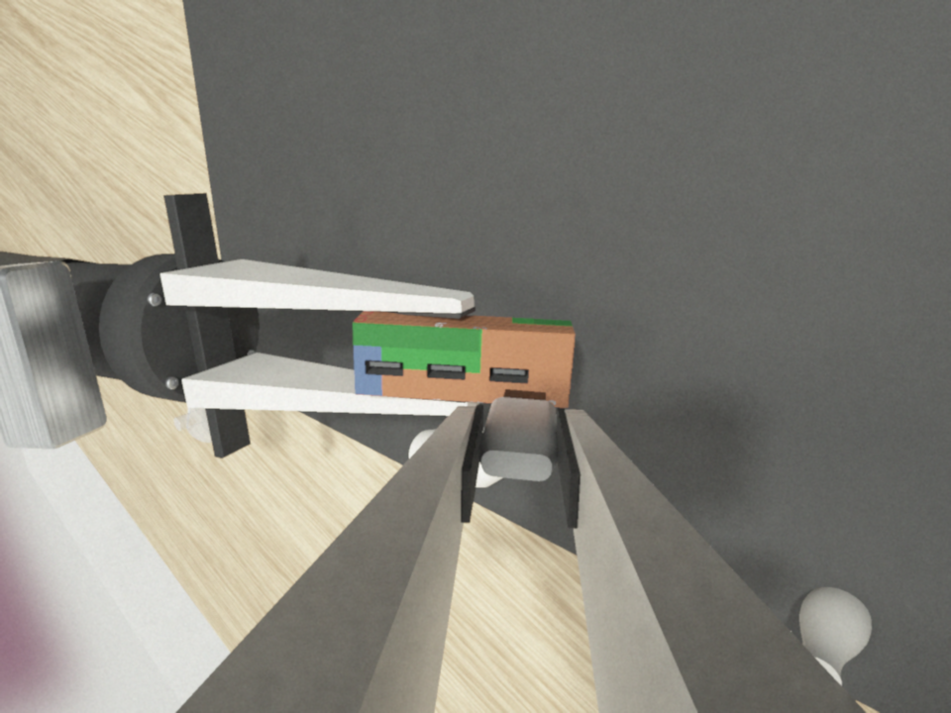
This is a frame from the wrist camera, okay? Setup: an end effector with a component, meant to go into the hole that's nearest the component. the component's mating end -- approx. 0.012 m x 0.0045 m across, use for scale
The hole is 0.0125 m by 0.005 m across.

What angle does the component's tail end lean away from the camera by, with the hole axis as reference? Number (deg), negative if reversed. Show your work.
If it were straight, the component would be seen about 23° from end-on
It's seen about 17° from end-on
Its tail end leans 23 - 17 = 6° nearer to the camera, so its leading end points further from the camera
So: -6
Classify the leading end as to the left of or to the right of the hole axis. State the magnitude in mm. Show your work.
Leading end at (524, 397), hole at (509, 375)
Gap along the axis ≈ 13.2 mm
Pushed straight in, it lands at (524, 381)
Its miss has a component of 15.5 px to the right
Scale that way ≈ 3.19 px/mm
Offset = 15.5 / 3.19 = 4.9 mm
So: 4.9 mm right
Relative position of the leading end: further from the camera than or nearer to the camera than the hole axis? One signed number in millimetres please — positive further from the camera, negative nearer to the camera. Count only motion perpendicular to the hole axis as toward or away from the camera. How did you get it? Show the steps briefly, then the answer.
Leading end at (524, 397), hole at (509, 375)
Gap along the axis ≈ 13.2 mm
Pushed straight in, it lands at (524, 381)
Its miss has a component of 5.8 px further from the camera
Scale that way ≈ 2.97 px/mm
Offset = 5.8 / 2.97 = 2.0 mm
So: +2.0
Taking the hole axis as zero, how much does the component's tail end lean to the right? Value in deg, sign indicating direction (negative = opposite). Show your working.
Leading end at (524, 397)
30 mm back along its center line: (520, 434)
If it were straight, that would be at (526, 445)
The difference has a component of 6.1 px to the left
At about 4.08 px/mm, that's 6.1 / 4.08 = 1.5 mm
Its tail end leans asin(1.5 / 30) = 3° that way, so its leading end points to the right
So: -3
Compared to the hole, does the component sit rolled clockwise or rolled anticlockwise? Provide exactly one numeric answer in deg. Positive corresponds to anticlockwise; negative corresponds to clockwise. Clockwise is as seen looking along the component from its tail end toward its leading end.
0
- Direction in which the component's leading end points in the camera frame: [0.12, -0.23, 0.96]
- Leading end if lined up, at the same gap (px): (508, 391)
